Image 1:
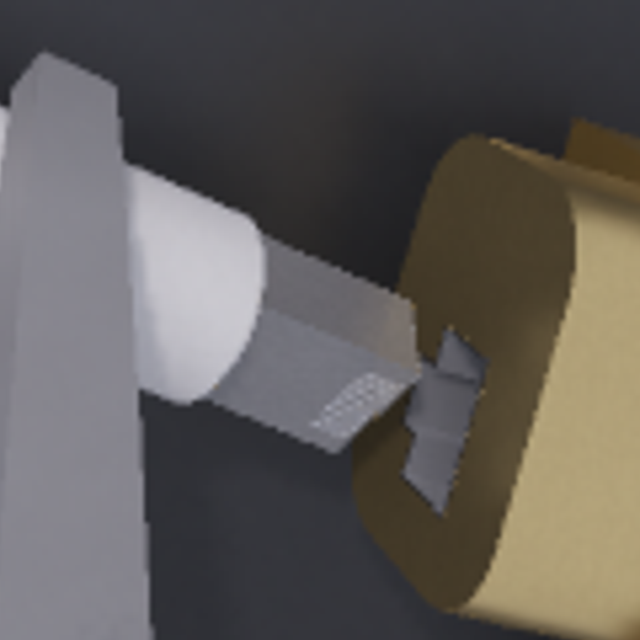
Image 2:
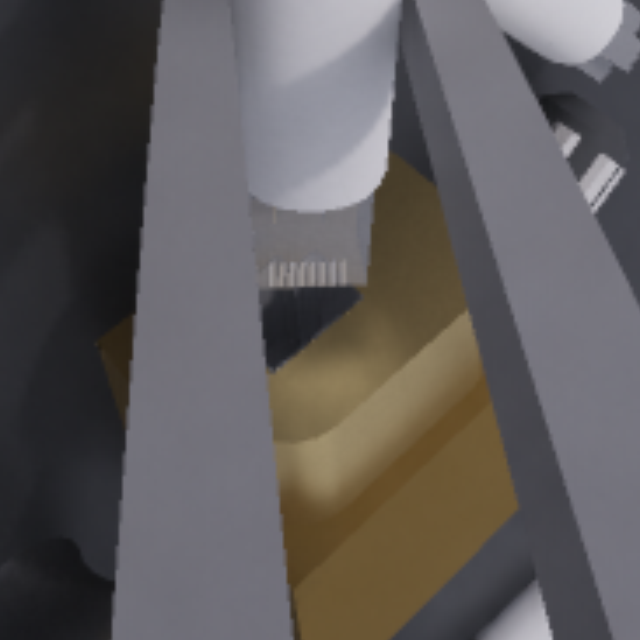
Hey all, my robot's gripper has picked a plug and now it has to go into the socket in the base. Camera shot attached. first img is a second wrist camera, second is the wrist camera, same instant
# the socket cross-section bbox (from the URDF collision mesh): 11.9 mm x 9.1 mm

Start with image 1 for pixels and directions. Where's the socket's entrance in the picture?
(445, 419)
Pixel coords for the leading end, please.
(375, 377)
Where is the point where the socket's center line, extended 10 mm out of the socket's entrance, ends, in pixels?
(336, 391)
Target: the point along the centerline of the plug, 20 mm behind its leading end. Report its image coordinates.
(162, 286)
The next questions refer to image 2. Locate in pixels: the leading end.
(302, 260)
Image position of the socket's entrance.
(294, 309)
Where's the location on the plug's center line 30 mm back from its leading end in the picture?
(311, 35)
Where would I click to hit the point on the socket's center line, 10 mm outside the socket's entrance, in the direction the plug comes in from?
(287, 253)
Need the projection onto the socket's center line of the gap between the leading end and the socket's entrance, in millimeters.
7.0 mm
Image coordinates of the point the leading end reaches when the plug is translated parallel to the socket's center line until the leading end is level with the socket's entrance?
(307, 298)
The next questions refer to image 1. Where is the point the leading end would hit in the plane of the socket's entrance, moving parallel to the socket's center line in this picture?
(451, 397)
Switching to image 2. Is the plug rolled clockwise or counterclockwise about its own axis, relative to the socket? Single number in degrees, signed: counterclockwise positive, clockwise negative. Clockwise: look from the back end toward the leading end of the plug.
-36
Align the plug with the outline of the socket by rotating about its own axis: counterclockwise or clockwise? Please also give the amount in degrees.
counterclockwise, 36 degrees
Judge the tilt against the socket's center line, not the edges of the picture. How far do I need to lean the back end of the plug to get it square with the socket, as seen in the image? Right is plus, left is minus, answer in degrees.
-6°
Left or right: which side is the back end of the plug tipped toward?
Right
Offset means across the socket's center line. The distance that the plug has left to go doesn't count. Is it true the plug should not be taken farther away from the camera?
Yes
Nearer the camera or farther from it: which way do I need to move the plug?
Nearer the camera.
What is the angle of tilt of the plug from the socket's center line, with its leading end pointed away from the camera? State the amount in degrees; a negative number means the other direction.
-4
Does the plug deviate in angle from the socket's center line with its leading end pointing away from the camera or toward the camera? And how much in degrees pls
toward, 4 degrees
